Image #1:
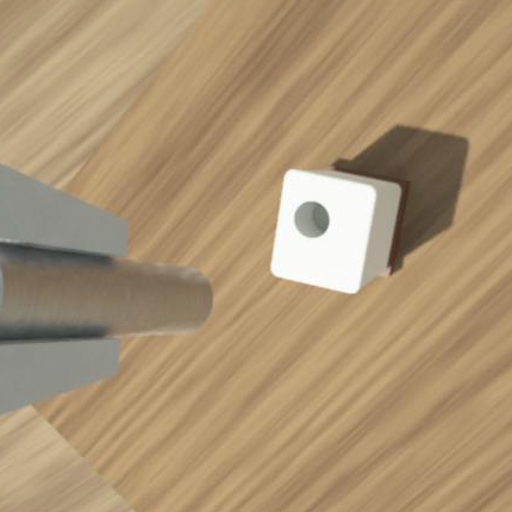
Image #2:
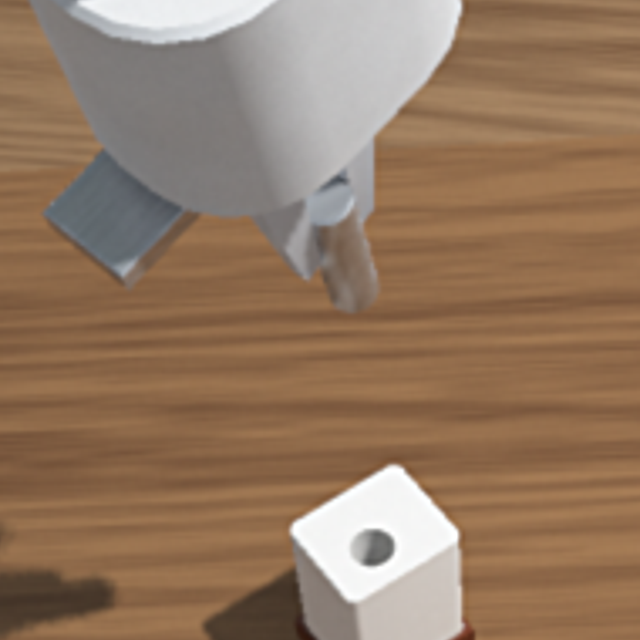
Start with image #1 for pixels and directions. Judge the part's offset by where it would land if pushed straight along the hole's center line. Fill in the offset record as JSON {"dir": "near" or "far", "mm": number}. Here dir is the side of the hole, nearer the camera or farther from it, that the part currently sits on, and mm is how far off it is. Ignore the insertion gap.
{"dir": "near", "mm": 3}
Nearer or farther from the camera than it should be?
nearer
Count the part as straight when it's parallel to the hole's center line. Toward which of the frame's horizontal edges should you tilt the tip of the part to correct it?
Toward the top edge
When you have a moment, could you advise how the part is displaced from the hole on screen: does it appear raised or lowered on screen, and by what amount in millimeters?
Lowered, 9 mm
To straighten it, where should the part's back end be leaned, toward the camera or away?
It should be leaned toward the camera.
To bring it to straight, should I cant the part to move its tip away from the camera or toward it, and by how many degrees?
Tip away from the camera, 3°
